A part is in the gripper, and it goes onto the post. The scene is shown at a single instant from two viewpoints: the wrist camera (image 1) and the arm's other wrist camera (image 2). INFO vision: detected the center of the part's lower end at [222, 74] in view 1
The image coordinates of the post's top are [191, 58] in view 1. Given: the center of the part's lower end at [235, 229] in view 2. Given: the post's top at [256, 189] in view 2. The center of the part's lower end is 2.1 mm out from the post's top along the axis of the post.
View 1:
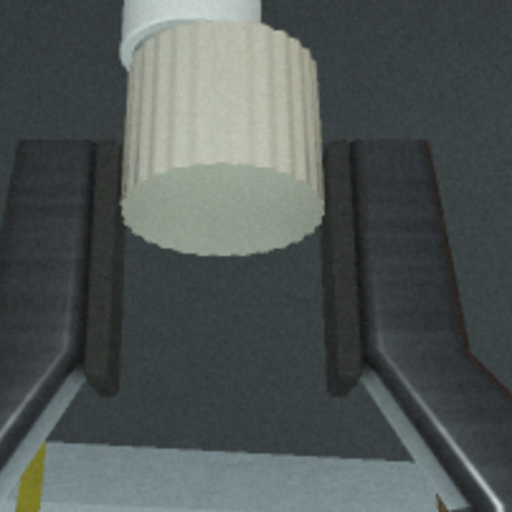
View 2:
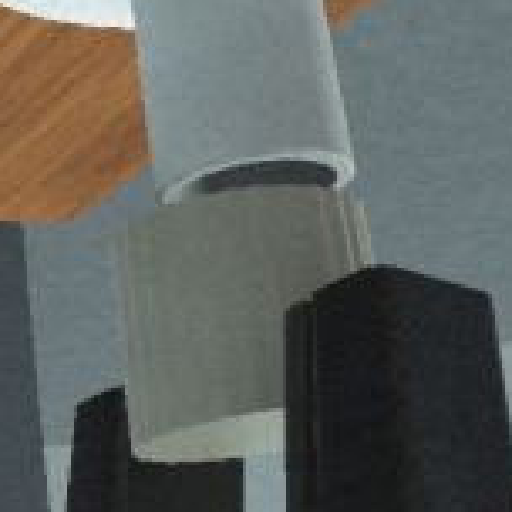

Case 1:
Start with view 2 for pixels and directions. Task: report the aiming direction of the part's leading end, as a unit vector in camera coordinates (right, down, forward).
[-0.15, -0.92, 0.37]
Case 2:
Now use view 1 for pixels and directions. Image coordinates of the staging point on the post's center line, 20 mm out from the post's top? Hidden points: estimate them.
[187, 230]
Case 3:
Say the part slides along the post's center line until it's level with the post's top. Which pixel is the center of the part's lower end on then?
[222, 58]
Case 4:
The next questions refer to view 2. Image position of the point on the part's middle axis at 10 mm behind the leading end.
[255, 353]
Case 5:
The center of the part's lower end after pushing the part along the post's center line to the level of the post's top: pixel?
[232, 204]
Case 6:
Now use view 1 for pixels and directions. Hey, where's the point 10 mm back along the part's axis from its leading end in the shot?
[222, 157]
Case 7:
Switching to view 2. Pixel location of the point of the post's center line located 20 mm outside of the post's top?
[298, 448]
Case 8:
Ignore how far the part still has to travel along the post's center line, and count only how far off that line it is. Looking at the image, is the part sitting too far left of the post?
Yes
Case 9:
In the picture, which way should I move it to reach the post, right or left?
right
